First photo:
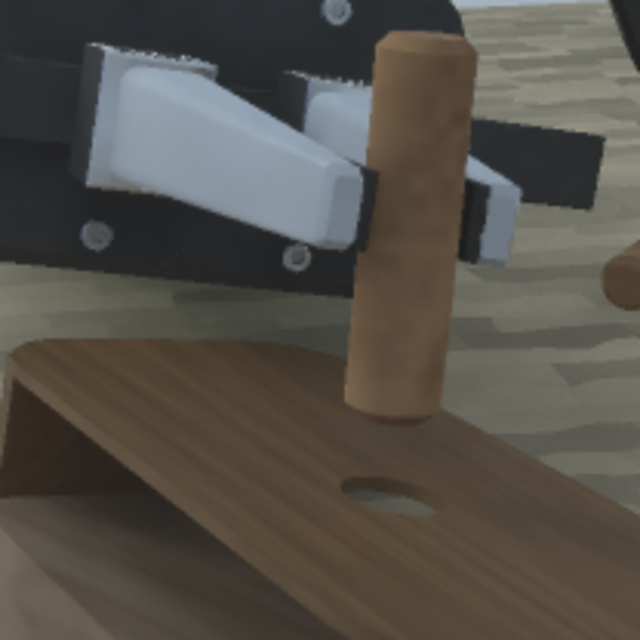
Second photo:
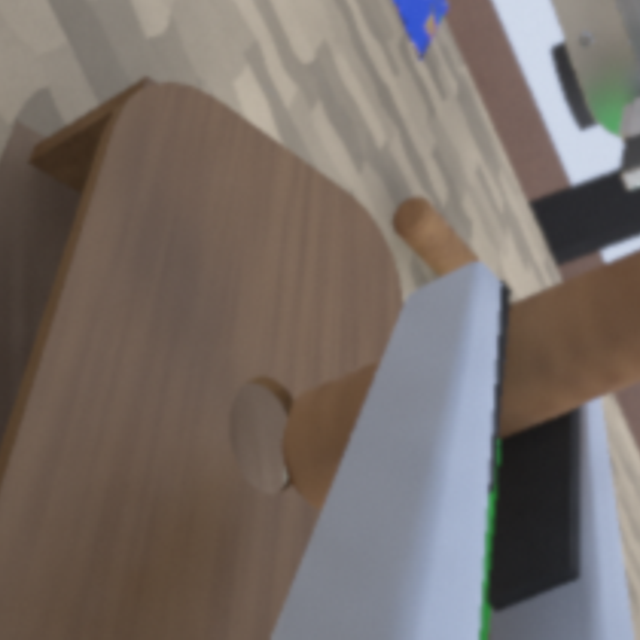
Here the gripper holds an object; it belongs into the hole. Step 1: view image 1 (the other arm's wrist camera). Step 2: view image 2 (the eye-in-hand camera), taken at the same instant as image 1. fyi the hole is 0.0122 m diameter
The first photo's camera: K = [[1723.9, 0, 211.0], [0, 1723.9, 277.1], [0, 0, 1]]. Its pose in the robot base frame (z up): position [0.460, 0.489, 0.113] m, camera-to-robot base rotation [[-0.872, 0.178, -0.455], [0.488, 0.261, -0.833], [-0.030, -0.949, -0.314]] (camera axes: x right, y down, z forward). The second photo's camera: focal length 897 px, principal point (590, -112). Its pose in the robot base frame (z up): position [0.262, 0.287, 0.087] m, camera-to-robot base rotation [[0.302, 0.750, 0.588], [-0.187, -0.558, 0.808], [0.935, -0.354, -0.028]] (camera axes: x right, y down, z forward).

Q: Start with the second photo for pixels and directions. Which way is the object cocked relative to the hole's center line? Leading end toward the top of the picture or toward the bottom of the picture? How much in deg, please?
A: Up, 4°
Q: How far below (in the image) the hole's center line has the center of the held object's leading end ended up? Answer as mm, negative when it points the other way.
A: 3.6
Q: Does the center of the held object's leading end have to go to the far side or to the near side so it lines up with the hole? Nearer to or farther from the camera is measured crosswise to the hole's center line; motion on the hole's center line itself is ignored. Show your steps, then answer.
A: The second photo: leading end at (306, 452), hole at (268, 432)
The first photo: leading end at (391, 414), hole at (392, 495)
Let g be the gap along the axis, d the offset away from the second photo's camera, and s the offset downward in the second photo
s ≈ 3.6 mm
In the second photo it looks 2.9 mm out along the axis: 0.78 g + 0.63 d - 0.01 s = 2.9
In the first photo it looks 9.1 mm out along the axis: 0.95 g - 0.29 d + 0.09 s = 9.1
Solving: g = 7.7 mm, d = -4.9 mm
=> Far side
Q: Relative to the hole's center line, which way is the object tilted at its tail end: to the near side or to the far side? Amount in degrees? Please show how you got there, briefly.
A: Leading end at (306, 452)
30 mm back along its center line: (557, 347)
If it were straight, that would be at (543, 330)
The difference has a component of 7.8 px to the far side
At about 4.1 px/mm, that's 7.8 / 4.1 = 1.9 mm
Its tail end leans asin(1.9 / 30) = 4° that way, so its leading end points to the near side
=> Far side, 4°
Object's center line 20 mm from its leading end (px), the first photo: (407, 247)
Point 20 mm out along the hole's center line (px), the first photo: (424, 326)
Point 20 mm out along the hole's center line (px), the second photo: (411, 357)
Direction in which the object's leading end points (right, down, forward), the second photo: [-0.89, 0.43, 0.12]
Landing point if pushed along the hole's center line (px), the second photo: (249, 481)
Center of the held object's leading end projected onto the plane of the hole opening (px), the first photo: (379, 477)
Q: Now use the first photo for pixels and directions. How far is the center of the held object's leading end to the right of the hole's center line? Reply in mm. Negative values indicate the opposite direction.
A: -1.9
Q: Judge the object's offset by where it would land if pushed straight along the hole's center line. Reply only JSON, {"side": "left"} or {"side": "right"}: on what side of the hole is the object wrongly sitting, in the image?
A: {"side": "left"}
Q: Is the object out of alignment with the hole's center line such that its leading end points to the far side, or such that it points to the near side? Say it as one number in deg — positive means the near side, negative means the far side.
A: -2
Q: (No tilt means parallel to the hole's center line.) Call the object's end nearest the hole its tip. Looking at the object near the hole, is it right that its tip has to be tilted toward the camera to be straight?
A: Yes
